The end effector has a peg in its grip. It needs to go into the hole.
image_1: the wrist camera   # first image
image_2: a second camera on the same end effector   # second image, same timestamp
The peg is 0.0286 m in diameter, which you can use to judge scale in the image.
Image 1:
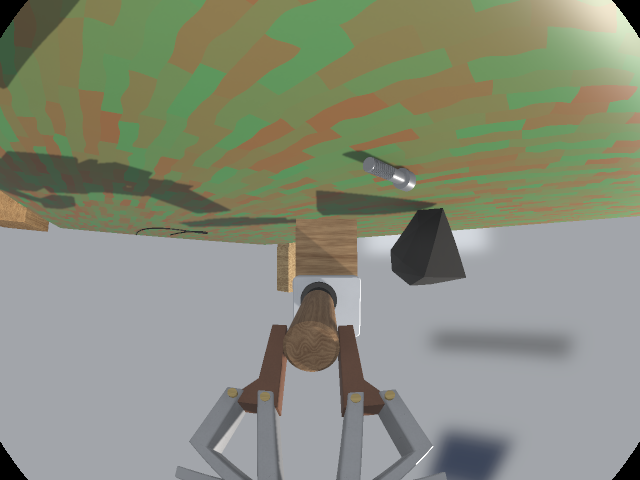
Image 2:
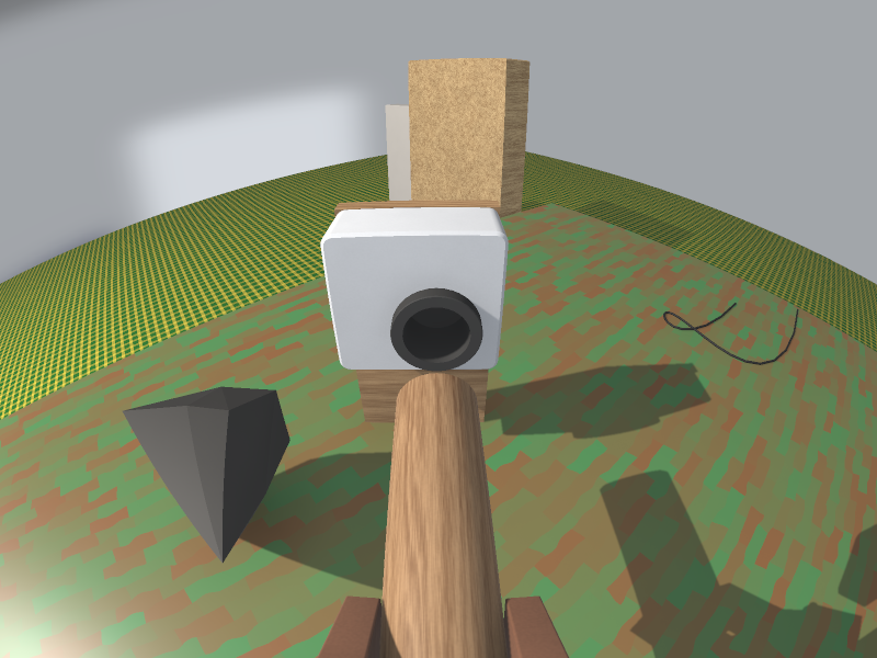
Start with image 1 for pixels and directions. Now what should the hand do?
Swing the peg's tail end 2° toward the top of the picture, pivoting on its tip. Move the peg 2.0 mm toward the bottom of the picture. Then slide it straight in.
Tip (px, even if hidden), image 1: (317, 305)
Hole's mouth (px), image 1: (318, 300)
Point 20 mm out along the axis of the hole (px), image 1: (318, 303)
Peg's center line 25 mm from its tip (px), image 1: (316, 311)
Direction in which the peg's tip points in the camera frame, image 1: [0.03, 0.05, 1.00]
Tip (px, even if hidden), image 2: (436, 400)
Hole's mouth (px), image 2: (436, 336)
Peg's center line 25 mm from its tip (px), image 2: (437, 454)
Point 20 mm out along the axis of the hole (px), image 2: (436, 366)
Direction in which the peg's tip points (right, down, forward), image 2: [-0.03, -0.54, 0.84]
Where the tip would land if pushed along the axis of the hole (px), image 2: (436, 340)
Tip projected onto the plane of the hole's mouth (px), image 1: (318, 298)

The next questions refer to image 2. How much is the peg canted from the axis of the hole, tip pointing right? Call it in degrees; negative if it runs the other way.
-1
